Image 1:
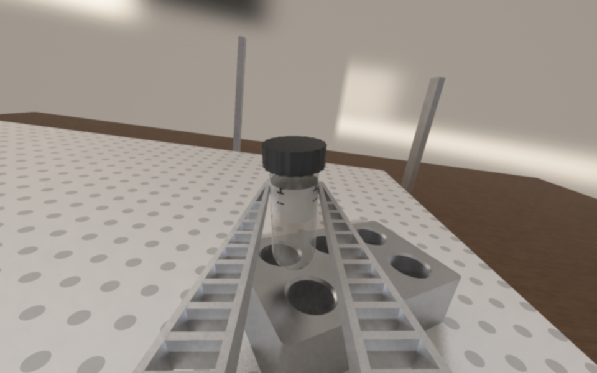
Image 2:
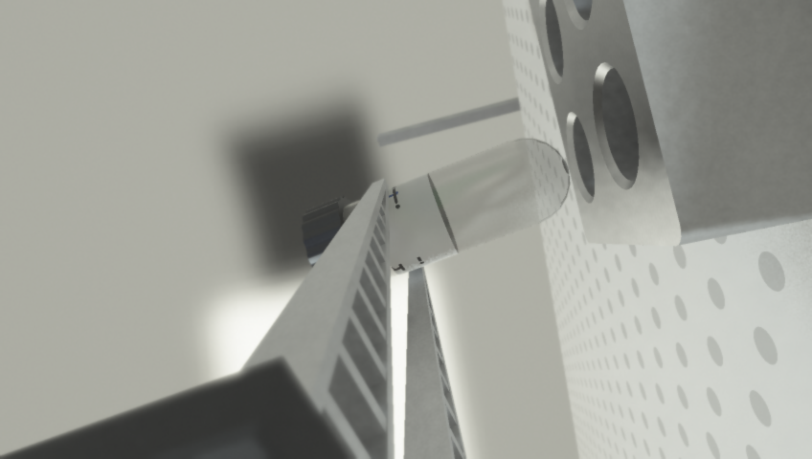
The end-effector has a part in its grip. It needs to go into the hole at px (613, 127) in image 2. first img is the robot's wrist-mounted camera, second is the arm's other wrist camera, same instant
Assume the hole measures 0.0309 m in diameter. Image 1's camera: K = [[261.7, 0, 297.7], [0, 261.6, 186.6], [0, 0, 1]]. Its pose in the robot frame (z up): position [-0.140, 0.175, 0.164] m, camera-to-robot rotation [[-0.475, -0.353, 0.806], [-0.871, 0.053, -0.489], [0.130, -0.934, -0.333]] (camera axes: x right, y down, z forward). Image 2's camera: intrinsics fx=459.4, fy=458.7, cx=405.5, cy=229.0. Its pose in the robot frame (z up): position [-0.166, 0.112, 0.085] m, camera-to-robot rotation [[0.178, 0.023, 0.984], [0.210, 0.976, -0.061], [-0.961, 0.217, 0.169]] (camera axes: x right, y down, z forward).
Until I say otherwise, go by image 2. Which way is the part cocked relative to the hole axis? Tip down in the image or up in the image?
Up
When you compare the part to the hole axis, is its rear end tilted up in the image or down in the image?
Down
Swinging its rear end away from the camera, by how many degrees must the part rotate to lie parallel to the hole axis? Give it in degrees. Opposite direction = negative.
+1.9
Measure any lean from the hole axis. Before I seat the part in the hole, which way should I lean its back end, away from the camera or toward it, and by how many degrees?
Away from the camera, by 1.9 degrees.
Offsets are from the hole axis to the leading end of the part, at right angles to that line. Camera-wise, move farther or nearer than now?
Nearer
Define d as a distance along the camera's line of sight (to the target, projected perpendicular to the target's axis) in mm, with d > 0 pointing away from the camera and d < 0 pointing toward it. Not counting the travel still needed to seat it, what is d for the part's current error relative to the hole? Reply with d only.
16.6
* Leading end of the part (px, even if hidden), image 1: [293, 264]
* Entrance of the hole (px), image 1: [311, 293]
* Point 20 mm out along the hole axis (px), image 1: [316, 267]
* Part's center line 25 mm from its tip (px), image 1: [293, 233]
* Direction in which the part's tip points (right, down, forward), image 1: [-0.01, 0.91, 0.41]
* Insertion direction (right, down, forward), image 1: [-0.13, 0.93, 0.33]
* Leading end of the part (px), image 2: [565, 166]
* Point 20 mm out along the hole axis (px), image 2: [539, 145]
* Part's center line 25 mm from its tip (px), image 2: [489, 195]
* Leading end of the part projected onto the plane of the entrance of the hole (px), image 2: [602, 157]
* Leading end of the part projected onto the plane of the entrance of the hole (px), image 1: [291, 278]
